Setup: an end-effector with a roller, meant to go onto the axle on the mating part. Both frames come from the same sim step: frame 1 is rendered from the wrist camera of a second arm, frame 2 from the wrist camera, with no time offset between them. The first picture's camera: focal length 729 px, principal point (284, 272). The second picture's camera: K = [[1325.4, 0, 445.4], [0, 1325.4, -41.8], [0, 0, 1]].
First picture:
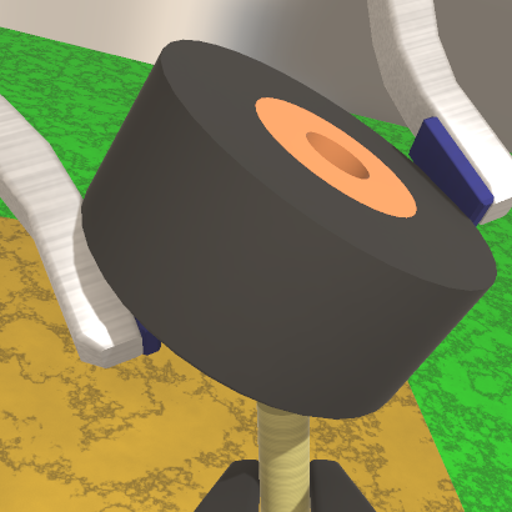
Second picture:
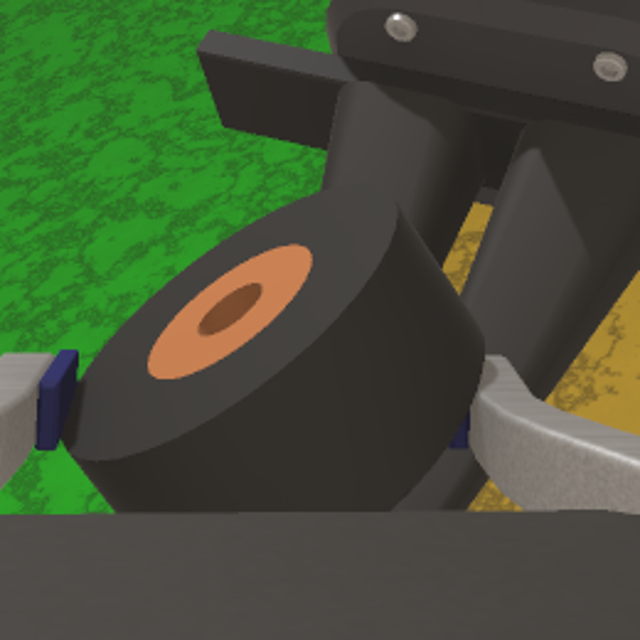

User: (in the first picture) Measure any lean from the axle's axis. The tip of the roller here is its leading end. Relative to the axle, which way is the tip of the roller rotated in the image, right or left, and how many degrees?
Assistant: Left, 32.9 degrees
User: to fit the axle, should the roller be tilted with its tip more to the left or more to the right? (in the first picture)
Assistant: right
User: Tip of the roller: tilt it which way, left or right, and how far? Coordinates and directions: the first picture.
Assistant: 32.9° to the right
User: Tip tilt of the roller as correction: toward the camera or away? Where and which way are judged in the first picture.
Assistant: As correction, the tip should be tilted 9.1° toward the camera.
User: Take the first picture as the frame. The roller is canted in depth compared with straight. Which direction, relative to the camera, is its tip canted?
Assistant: Away from the camera
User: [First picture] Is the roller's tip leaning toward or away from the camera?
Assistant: It's leaning away from the camera.
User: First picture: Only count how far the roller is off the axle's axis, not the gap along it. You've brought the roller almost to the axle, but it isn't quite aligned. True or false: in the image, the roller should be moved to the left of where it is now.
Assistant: False
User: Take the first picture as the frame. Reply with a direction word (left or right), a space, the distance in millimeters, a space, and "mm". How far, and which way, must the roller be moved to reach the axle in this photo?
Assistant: right 4 mm
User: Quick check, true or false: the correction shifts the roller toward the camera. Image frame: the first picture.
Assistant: False
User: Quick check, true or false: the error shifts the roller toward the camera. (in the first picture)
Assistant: True
